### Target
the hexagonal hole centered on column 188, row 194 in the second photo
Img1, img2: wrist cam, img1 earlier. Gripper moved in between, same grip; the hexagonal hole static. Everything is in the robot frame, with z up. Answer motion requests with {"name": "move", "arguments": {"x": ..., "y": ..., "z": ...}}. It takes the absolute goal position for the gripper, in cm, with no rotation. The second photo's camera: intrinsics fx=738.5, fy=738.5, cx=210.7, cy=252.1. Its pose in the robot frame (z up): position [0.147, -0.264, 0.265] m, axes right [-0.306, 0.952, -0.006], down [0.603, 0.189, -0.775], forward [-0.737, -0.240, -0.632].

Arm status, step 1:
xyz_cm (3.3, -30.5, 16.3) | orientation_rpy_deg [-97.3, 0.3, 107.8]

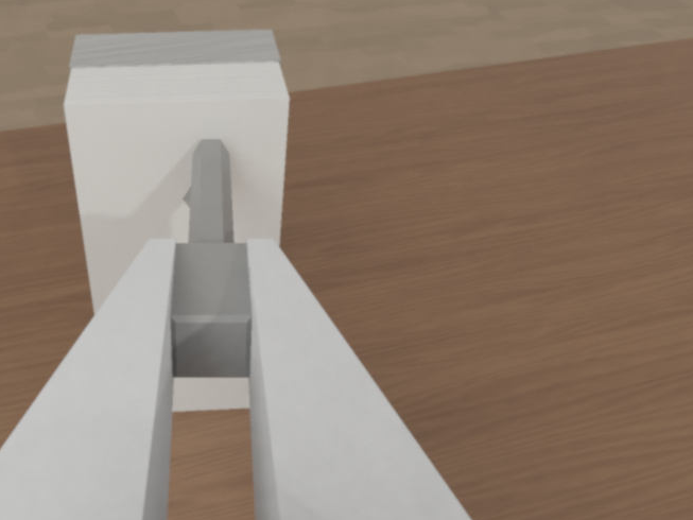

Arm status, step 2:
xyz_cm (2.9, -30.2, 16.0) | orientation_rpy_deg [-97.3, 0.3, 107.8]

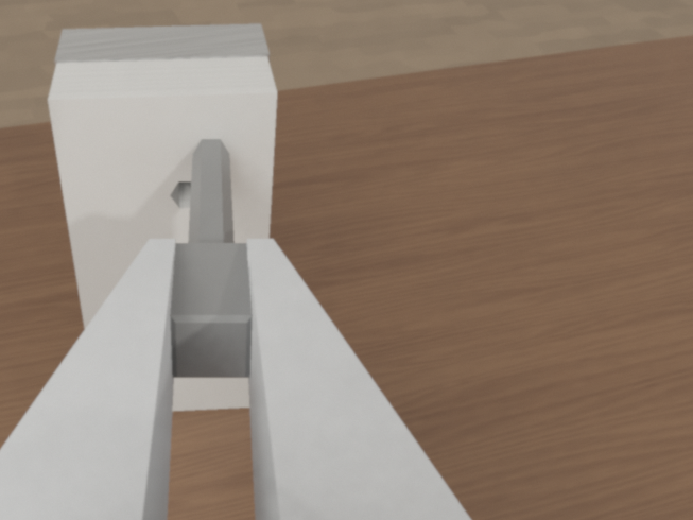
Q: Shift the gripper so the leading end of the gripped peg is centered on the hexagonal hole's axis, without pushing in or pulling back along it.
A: {"name": "move", "arguments": {"x": 3.1, "y": -30.8, "z": 14.5}}
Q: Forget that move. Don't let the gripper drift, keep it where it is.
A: {"name": "move", "arguments": {"x": 2.9, "y": -30.2, "z": 16.0}}
